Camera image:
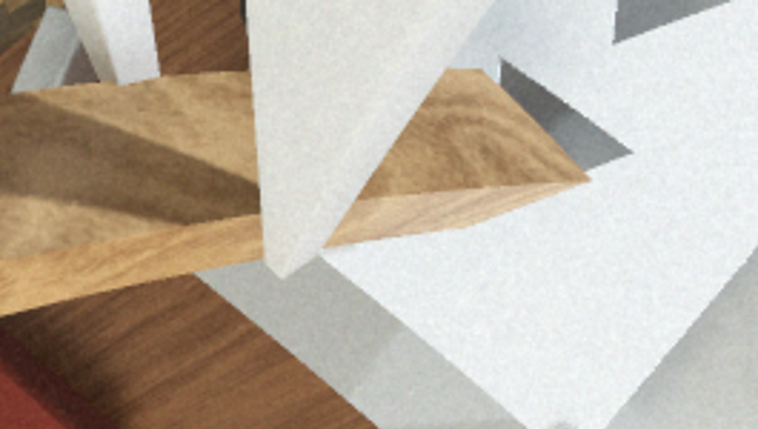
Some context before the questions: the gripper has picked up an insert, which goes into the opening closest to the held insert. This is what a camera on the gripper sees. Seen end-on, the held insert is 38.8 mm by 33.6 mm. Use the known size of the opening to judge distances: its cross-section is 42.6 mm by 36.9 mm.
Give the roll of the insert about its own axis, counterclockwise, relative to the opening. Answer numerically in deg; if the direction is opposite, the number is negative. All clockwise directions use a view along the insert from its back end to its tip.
-7
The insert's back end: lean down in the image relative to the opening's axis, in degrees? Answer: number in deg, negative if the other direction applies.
11
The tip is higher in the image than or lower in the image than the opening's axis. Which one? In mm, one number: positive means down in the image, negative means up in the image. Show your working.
Tip at (514, 158), opening at (537, 139)
Gap along the axis ≈ 27.4 mm
Pushed straight in, it lands at (540, 178)
Its miss has a component of 38.8 px down in the image
Scale that way ≈ 3.82 px/mm
Offset = 38.8 / 3.82 = 10.2 mm
=> 10.2
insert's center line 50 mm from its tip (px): (346, 170)
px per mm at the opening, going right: 3.9
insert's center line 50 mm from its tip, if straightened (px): (449, 110)
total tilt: 29°
